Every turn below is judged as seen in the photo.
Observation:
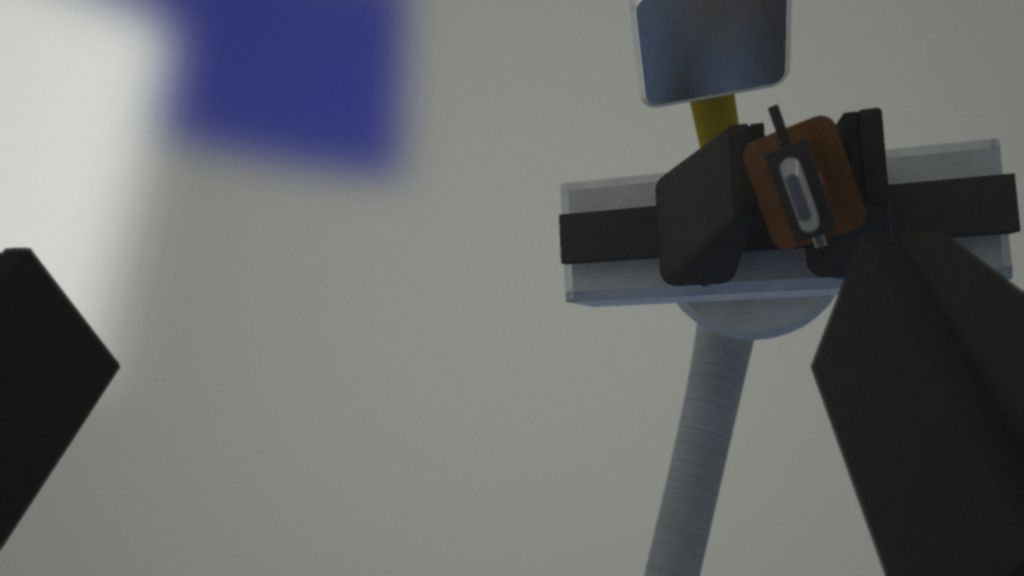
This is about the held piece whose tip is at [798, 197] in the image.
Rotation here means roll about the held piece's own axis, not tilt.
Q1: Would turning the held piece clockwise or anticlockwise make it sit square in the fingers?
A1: clockwise
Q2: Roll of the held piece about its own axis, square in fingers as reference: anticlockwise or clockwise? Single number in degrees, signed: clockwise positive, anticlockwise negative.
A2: -16
